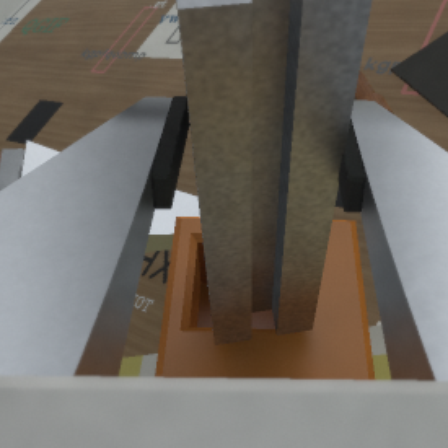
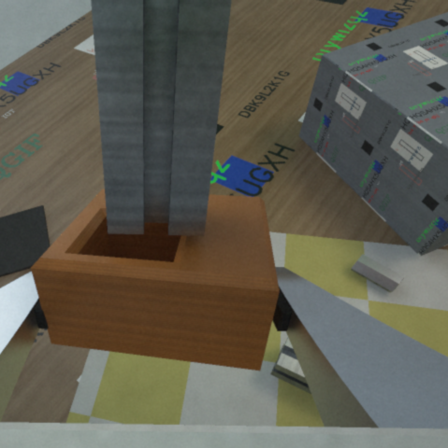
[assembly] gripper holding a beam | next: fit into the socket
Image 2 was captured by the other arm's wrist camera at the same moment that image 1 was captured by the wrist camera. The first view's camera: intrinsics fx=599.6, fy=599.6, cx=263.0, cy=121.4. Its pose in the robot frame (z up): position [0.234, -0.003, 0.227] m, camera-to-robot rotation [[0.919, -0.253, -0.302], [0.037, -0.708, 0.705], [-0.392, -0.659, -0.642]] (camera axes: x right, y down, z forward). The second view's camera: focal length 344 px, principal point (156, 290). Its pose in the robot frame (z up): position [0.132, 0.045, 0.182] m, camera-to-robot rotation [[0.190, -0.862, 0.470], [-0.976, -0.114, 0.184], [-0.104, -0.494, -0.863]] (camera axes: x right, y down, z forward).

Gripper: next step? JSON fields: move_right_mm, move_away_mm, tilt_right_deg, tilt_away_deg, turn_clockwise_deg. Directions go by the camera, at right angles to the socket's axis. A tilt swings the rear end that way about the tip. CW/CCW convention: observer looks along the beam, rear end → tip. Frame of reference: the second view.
{"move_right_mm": -5.2, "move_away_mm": -2.4, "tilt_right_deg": -2, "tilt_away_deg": 1, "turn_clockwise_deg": 10}
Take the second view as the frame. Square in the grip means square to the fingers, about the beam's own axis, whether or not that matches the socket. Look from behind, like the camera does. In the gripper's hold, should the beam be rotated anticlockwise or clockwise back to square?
It should be rotated clockwise by 10 degrees.
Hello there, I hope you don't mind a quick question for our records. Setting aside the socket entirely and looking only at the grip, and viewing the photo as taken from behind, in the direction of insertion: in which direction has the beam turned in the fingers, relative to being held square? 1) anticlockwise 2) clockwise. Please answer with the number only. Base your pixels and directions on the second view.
1
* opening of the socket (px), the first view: (240, 280)
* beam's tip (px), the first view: (256, 292)
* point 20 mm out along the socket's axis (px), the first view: (240, 227)
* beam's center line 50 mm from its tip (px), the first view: (258, 137)
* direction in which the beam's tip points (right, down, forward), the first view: [-0.02, 0.68, 0.74]
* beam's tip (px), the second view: (156, 214)
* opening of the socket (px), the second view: (134, 231)
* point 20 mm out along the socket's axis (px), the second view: (129, 138)
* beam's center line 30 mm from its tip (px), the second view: (160, 57)
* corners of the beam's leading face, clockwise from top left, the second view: (117, 196), (196, 198), (204, 235), (107, 233)
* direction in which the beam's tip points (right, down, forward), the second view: [-0.02, 0.80, 0.60]
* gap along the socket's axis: 3.0 mm
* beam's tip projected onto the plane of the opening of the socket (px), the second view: (156, 226)
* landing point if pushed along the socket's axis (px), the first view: (255, 299)
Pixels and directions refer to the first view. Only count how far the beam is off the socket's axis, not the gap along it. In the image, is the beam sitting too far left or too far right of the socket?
Right
